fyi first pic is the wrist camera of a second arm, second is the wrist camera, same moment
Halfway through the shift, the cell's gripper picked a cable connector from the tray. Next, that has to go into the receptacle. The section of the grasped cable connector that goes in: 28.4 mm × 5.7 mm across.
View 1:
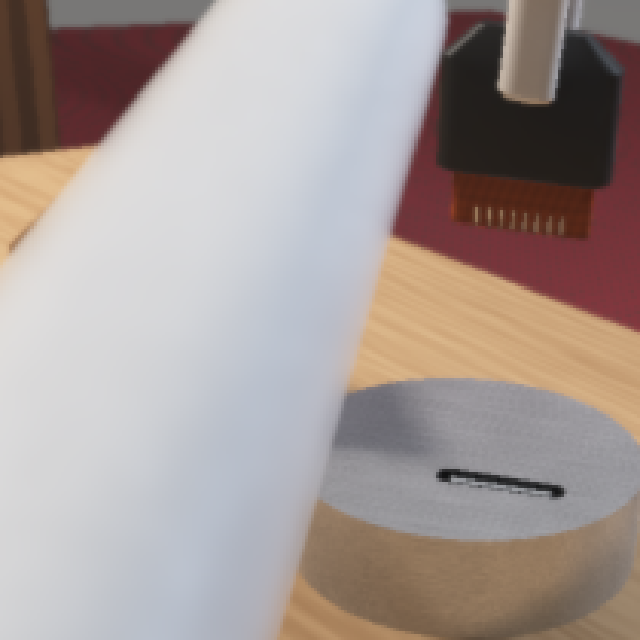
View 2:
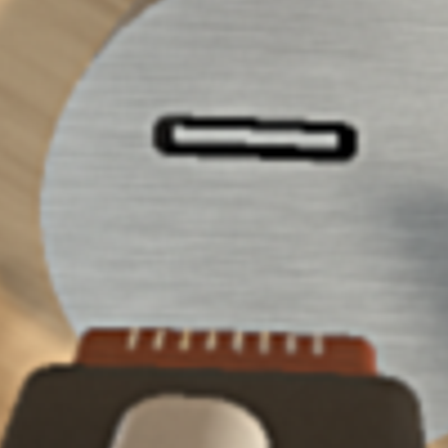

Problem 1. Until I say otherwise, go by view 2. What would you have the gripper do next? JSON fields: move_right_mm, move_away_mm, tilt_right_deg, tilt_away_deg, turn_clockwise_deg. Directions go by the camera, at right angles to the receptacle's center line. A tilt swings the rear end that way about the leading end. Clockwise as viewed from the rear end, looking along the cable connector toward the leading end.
{"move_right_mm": 0.3, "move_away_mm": -0.1, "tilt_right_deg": 0, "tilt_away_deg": 0, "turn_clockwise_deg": 0}
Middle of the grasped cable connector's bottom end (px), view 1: (520, 228)
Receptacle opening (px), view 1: (500, 483)
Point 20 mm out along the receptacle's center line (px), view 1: (506, 401)
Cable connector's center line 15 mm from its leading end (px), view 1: (526, 154)
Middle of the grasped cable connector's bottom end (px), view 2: (226, 354)
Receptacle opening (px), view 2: (255, 138)
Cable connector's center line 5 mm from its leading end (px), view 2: (223, 383)
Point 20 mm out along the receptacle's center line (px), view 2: (248, 194)
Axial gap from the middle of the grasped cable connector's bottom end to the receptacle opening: 59 mm
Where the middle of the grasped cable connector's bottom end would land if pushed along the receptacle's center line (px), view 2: (252, 139)
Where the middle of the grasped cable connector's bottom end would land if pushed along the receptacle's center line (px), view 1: (502, 483)
